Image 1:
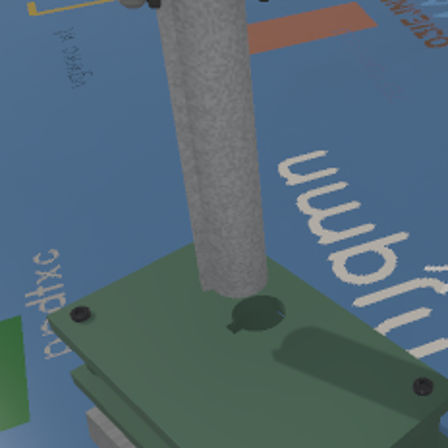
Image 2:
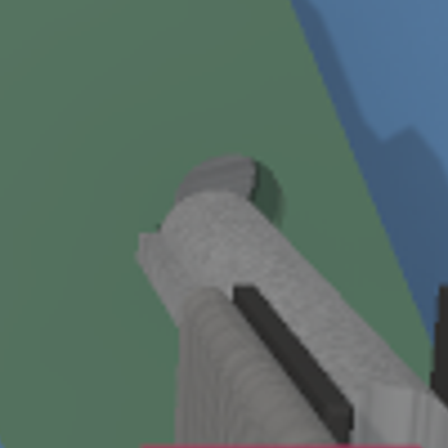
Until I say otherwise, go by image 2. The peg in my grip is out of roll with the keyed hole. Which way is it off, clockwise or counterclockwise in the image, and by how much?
Clockwise, by 25.7°.
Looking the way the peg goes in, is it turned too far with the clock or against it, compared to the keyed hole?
With it
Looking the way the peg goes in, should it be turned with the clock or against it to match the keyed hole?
Against it
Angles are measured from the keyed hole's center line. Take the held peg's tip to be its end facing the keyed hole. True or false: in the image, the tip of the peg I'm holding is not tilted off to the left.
False
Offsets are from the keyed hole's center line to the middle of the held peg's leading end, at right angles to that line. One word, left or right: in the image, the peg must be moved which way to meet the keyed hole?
right
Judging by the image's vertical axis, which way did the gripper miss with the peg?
Down
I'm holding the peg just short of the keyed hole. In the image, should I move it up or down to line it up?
up
